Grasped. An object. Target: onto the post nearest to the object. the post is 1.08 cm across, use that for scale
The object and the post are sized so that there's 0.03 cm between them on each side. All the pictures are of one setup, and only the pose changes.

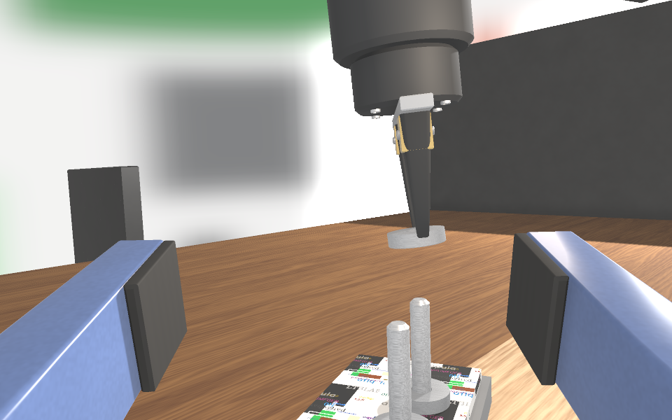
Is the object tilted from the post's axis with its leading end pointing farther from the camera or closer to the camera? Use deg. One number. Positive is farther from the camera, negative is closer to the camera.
-1
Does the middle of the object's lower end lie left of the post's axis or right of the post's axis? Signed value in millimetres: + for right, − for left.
-1
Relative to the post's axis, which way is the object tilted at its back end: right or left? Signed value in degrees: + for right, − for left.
-6
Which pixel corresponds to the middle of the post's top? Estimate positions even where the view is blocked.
[419, 299]
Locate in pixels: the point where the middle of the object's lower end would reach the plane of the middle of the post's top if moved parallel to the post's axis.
[418, 299]
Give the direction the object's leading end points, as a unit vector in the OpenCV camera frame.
[0.14, 0.99, 0.05]

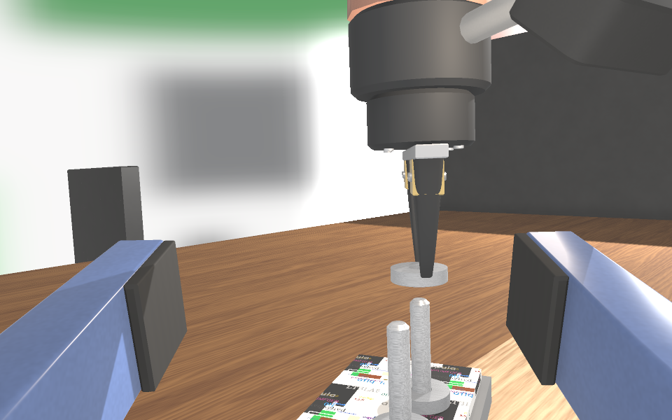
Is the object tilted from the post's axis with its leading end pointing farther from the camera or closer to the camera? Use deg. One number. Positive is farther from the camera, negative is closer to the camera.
0
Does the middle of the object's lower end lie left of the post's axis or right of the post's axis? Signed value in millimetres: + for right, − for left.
0
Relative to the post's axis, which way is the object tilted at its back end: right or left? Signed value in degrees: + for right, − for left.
0
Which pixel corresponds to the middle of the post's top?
[419, 299]
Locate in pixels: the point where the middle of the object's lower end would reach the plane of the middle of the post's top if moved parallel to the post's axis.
[419, 299]
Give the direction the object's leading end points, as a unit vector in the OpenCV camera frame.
[0.04, 1.00, 0.09]

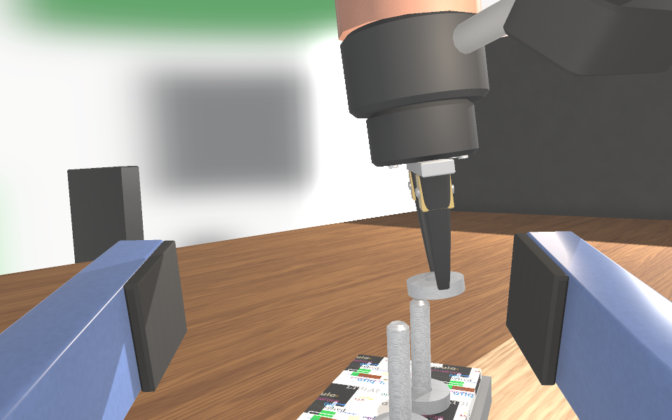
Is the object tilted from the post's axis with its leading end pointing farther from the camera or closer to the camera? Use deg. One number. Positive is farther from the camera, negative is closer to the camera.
2
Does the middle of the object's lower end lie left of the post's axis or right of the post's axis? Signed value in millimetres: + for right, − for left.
9
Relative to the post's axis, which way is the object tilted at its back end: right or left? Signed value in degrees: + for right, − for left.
-6
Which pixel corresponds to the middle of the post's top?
[419, 299]
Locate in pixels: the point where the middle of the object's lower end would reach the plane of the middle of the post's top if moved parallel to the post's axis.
[436, 298]
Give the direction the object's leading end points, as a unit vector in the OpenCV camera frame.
[0.14, 0.99, 0.10]

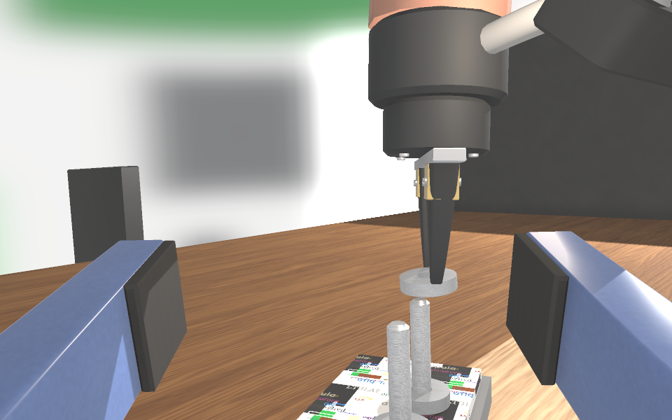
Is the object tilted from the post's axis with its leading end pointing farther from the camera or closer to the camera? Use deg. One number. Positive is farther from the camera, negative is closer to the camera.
4
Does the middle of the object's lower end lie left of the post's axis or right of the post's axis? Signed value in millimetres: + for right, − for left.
5
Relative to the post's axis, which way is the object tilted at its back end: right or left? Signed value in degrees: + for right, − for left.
-3
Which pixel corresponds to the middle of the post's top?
[419, 299]
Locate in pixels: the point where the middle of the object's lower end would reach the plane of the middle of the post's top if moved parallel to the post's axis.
[428, 298]
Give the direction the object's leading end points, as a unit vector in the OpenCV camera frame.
[0.10, 0.98, 0.15]

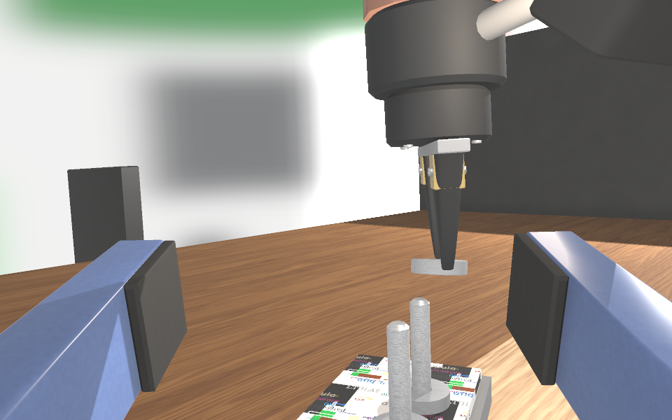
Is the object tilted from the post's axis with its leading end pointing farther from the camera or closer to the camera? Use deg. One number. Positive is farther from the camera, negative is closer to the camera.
-9
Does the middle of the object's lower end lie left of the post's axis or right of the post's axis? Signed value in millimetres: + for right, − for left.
11
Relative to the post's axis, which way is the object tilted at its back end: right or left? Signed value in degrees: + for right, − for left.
2
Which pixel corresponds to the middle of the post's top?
[419, 299]
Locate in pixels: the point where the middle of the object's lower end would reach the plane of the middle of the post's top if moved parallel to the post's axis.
[439, 295]
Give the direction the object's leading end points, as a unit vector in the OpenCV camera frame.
[-0.03, 1.00, -0.06]

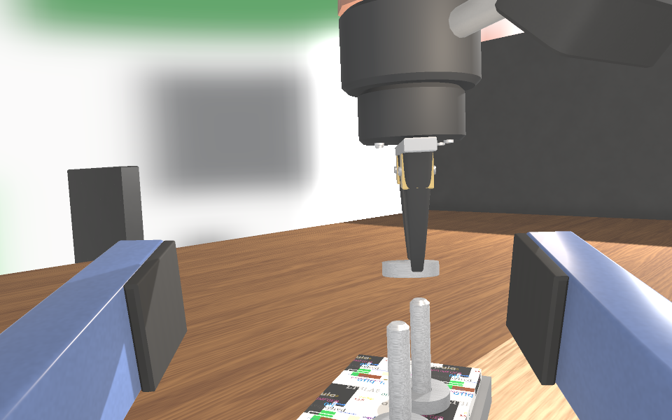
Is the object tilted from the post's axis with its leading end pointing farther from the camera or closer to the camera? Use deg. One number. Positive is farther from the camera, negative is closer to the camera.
-7
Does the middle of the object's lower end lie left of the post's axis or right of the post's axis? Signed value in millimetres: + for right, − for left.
-4
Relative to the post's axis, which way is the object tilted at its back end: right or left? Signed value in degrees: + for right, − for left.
0
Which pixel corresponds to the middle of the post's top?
[419, 299]
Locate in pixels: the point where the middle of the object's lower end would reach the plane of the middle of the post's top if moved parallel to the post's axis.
[411, 299]
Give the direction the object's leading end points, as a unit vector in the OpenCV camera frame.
[0.03, 1.00, -0.04]

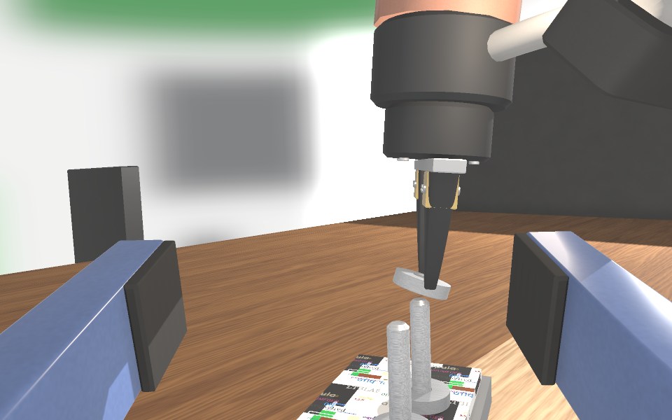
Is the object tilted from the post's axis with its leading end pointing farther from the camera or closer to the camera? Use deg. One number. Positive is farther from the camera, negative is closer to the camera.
-6
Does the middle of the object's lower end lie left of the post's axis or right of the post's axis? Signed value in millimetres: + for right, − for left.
0
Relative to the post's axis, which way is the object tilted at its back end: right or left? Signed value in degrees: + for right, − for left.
19
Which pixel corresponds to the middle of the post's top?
[419, 299]
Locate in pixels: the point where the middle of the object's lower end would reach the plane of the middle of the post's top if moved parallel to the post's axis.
[419, 299]
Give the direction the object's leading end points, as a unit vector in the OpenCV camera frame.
[-0.30, 0.95, 0.04]

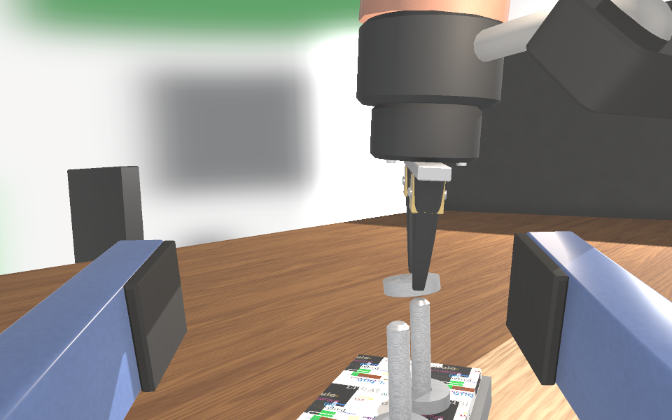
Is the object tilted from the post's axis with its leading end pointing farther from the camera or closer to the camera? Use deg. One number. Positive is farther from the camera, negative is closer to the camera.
-3
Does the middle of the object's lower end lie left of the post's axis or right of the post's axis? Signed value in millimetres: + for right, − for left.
-4
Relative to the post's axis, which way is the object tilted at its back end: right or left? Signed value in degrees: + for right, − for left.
-5
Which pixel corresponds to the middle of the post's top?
[419, 299]
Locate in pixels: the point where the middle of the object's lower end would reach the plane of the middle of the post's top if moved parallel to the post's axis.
[412, 299]
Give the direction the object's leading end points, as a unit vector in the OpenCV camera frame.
[0.11, 0.99, 0.02]
